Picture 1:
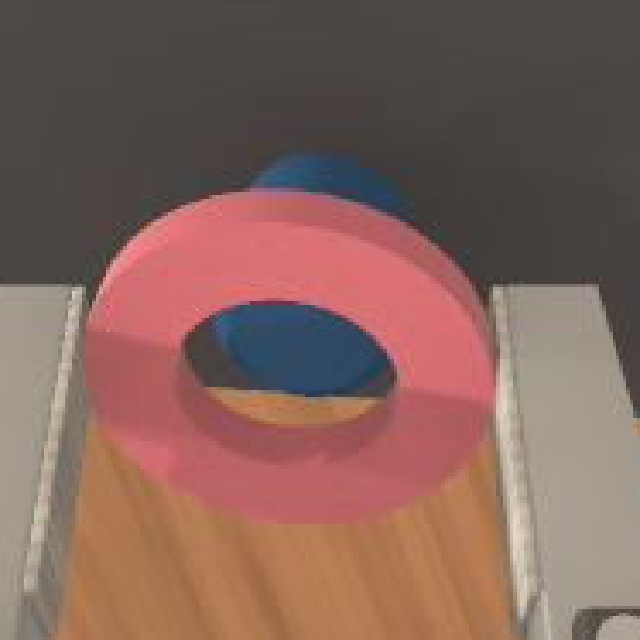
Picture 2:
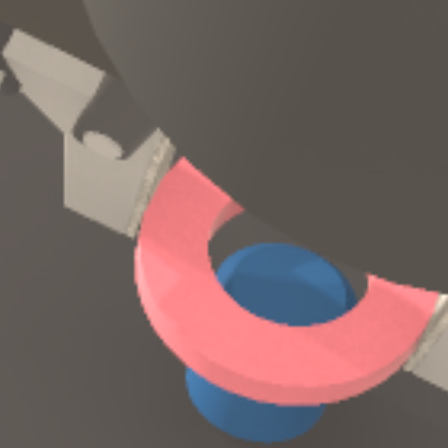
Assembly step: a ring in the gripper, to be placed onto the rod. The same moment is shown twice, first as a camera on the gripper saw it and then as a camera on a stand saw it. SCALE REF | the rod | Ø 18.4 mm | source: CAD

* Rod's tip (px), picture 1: [305, 329]
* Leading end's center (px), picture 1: [291, 348]
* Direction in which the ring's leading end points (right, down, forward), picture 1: [0.10, -0.56, 0.83]
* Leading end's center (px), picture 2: [285, 274]
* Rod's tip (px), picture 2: [289, 290]
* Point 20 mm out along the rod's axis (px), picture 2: [325, 183]
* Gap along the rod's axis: 3 mm
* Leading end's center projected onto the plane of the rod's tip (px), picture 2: [281, 289]
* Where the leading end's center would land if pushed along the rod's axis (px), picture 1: [295, 331]

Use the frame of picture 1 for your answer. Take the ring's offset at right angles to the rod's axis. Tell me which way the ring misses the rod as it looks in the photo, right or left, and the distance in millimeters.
Left, 1 millimeter

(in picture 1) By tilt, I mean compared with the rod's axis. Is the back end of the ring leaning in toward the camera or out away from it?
away

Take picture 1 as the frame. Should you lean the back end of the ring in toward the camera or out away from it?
toward

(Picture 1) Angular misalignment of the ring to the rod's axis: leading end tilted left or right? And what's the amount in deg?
1° left

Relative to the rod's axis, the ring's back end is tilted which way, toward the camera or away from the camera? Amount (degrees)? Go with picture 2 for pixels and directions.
8° toward

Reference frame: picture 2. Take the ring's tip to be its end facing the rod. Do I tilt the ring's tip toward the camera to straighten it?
Yes.
